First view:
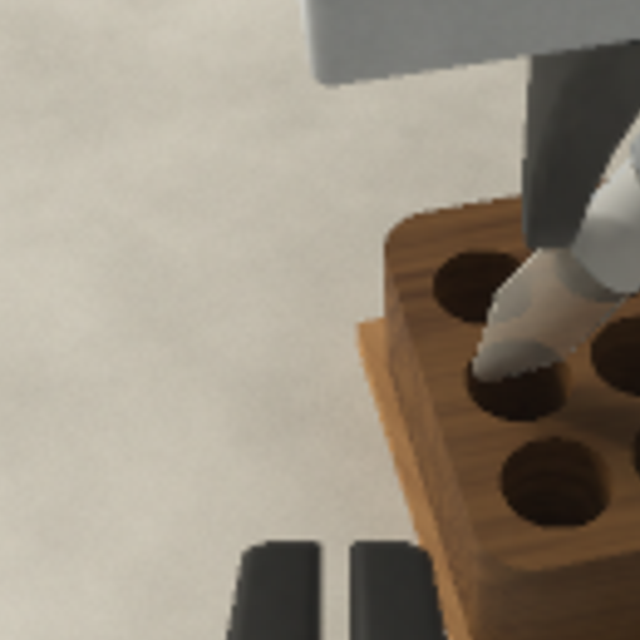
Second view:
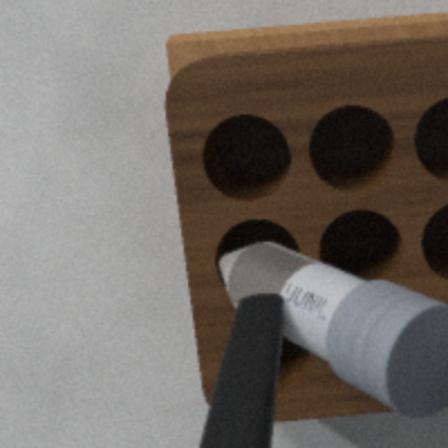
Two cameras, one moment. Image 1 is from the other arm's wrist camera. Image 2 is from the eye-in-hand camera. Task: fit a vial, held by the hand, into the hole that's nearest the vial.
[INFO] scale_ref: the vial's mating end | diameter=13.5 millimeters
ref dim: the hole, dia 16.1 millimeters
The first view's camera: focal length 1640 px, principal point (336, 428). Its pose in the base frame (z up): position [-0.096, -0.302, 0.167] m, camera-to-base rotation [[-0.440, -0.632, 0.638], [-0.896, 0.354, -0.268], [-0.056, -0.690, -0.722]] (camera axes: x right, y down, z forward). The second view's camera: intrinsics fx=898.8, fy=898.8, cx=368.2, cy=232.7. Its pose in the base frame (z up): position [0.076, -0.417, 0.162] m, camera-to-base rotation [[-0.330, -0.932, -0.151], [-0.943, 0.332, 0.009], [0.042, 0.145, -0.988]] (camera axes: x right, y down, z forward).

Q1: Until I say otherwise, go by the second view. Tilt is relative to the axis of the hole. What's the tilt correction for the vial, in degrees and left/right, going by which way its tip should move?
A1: 33.4° right

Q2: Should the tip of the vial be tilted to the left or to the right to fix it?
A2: The tip should be tilted to the right.

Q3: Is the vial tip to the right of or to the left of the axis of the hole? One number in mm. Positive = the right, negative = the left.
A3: -5.3
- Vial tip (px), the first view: (482, 373)
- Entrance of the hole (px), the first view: (518, 379)
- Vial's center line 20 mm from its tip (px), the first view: (567, 289)
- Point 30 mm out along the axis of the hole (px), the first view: (529, 234)
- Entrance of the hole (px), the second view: (258, 260)
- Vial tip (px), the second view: (227, 262)
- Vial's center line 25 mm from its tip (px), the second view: (302, 299)
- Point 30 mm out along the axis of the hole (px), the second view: (244, 311)
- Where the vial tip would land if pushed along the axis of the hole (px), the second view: (228, 259)
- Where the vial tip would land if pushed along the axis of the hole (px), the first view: (481, 382)

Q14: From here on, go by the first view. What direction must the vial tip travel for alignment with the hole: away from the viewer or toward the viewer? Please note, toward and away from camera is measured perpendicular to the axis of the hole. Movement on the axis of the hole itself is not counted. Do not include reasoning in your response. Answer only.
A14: Away
